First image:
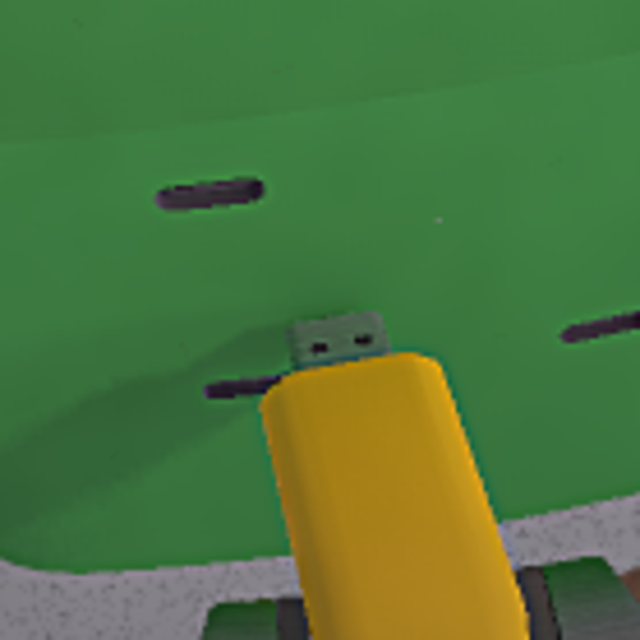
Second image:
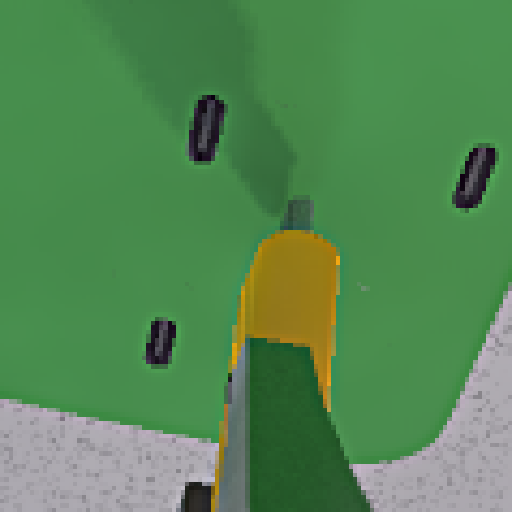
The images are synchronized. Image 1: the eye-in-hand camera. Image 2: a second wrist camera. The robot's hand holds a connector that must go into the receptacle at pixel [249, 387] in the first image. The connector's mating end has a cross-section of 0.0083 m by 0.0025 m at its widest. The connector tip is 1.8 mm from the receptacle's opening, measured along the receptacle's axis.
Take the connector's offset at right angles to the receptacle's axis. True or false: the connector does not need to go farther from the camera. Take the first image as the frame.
False
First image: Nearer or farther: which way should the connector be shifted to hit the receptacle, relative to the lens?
Farther
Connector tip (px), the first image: (333, 323)
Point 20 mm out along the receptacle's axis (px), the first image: (267, 573)
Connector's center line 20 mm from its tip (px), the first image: (387, 515)
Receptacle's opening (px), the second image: (205, 130)
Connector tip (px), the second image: (293, 221)
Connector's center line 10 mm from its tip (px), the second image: (285, 300)
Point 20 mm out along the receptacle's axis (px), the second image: (179, 278)
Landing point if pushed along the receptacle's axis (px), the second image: (295, 209)
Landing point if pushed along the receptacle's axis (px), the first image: (330, 307)
